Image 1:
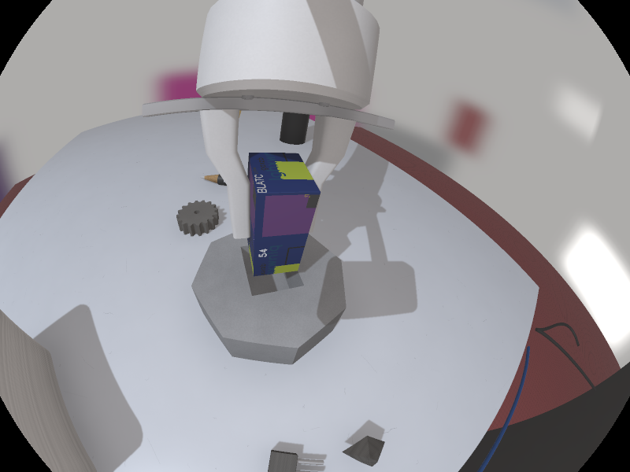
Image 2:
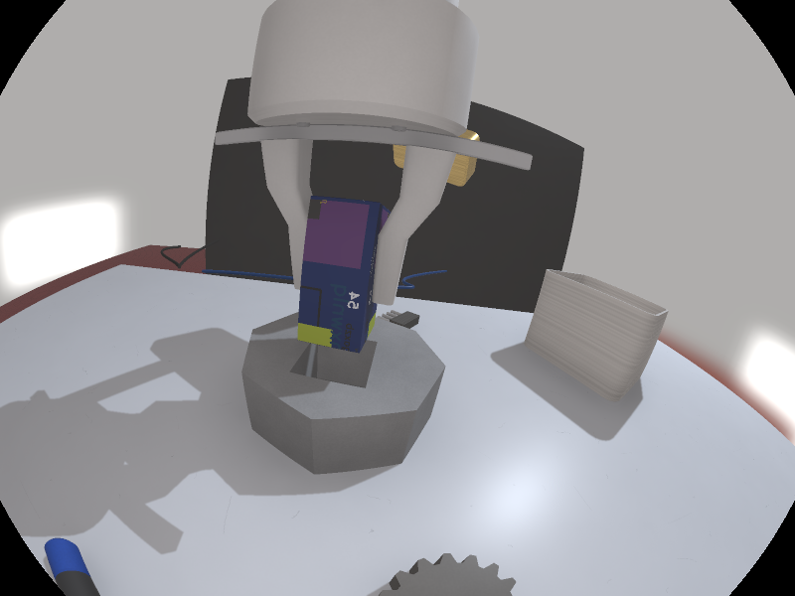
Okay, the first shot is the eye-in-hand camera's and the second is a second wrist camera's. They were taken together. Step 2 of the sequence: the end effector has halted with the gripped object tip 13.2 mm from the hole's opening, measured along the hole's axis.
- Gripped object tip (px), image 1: [270, 250]
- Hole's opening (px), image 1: [270, 265]
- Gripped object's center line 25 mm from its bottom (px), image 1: [273, 221]
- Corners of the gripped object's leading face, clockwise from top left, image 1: [246, 231], [284, 228], [297, 270], [253, 276]
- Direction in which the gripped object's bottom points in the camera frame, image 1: [-0.22, 0.68, 0.70]
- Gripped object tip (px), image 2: [339, 332]
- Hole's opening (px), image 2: [338, 355]
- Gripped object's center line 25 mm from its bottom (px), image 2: [345, 279]
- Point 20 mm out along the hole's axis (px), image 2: [341, 318]
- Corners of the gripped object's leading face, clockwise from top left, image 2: [297, 340], [325, 316], [374, 325], [359, 353]
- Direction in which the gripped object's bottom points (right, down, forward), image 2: [-0.15, 0.96, 0.22]
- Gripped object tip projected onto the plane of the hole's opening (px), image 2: [337, 356]
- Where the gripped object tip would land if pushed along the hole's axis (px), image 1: [269, 264]
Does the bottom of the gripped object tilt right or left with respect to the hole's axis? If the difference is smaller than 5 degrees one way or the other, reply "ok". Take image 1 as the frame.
ok
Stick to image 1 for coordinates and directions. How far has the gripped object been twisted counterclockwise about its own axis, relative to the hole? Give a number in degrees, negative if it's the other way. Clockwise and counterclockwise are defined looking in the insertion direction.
-3
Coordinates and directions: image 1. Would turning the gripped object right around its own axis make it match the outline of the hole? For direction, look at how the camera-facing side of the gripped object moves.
Yes
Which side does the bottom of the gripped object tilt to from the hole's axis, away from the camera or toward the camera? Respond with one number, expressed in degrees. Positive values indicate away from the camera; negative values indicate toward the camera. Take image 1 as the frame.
5
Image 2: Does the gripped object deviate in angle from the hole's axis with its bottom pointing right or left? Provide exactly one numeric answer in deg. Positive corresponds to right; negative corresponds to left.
-1
